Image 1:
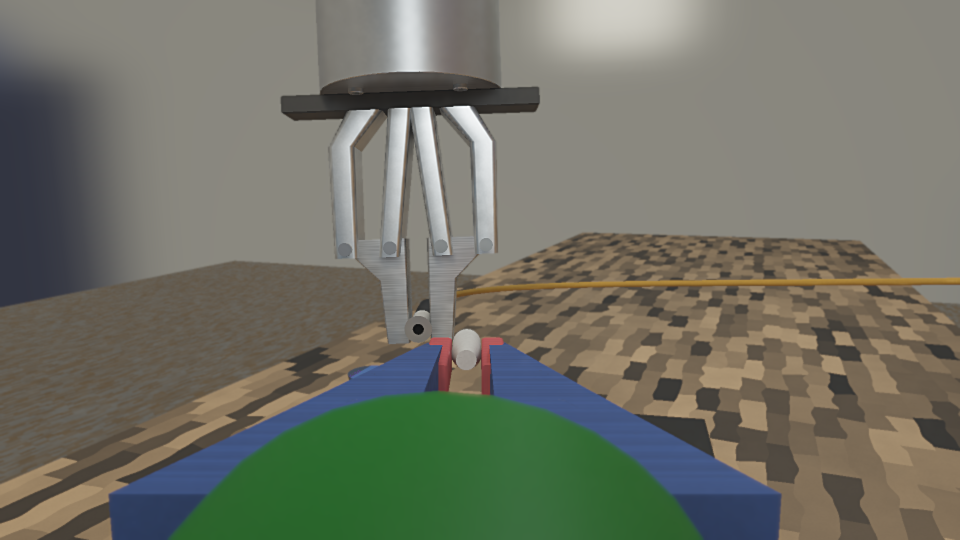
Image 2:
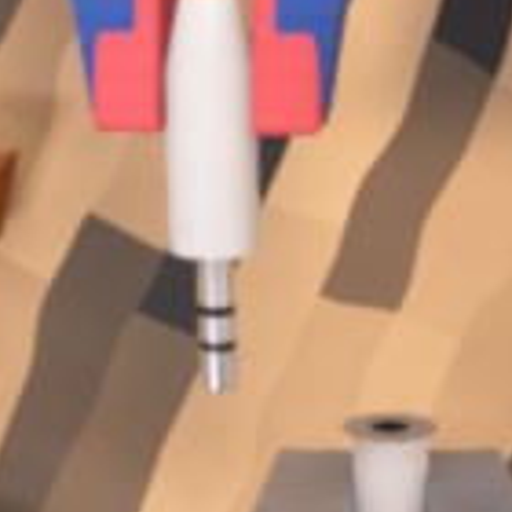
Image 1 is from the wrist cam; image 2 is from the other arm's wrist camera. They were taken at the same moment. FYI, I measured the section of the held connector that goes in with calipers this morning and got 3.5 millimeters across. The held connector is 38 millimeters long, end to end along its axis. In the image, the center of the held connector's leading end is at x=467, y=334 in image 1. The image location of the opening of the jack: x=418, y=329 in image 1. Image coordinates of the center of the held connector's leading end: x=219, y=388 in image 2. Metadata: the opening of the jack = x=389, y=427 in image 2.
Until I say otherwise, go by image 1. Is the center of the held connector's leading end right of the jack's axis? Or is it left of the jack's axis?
right
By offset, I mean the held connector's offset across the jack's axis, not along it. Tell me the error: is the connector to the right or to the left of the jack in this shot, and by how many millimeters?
To the right, 16 millimeters
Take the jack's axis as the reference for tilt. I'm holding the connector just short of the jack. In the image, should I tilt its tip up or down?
Up
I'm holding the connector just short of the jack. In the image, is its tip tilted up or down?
Down
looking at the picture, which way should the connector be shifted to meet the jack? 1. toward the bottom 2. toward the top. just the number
2
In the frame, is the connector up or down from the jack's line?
It's down from the line in the frame.
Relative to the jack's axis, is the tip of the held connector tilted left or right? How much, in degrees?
left, 1 degree
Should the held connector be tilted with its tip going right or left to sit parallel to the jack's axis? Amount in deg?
right, 1 degree
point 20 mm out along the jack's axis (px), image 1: x=412, y=343
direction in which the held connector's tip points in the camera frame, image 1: [-0.01, -0.08, 1.00]
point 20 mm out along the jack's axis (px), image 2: x=390, y=222
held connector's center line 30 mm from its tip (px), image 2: x=210, y=80
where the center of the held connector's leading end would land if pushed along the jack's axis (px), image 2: x=220, y=418
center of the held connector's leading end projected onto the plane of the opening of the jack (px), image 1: x=467, y=332
